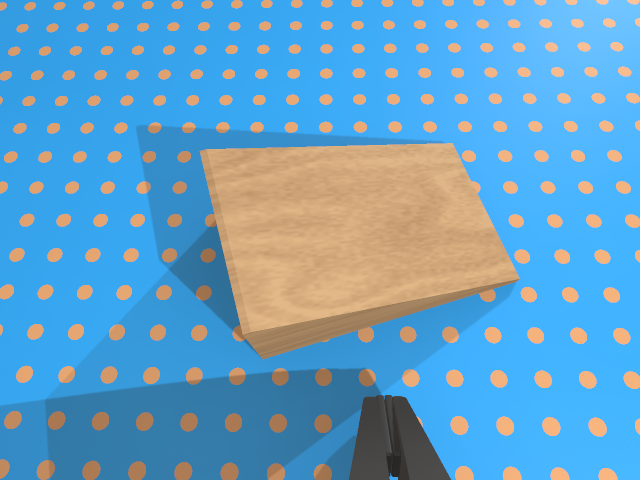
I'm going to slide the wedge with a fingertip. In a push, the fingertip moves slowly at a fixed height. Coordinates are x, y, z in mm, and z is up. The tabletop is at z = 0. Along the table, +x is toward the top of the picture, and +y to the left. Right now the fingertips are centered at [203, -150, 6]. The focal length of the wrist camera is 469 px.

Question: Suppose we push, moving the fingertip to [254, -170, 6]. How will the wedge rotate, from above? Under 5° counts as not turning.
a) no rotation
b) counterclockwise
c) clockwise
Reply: b

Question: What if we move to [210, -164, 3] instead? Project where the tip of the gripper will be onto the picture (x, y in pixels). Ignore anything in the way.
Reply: [430, 381]

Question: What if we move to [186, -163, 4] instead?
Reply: [435, 471]

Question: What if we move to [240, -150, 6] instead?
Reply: [377, 282]
